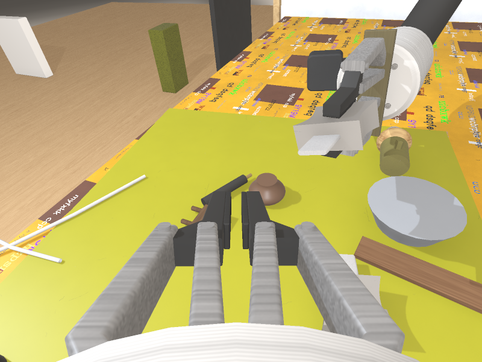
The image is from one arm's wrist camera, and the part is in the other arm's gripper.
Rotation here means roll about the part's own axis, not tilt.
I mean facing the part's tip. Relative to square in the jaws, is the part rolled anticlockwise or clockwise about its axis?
anticlockwise

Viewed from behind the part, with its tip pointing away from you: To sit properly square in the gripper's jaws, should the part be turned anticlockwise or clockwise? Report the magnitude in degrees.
anticlockwise, 13 deg

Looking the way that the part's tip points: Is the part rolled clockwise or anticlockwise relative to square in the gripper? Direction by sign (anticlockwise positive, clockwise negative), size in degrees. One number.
-13
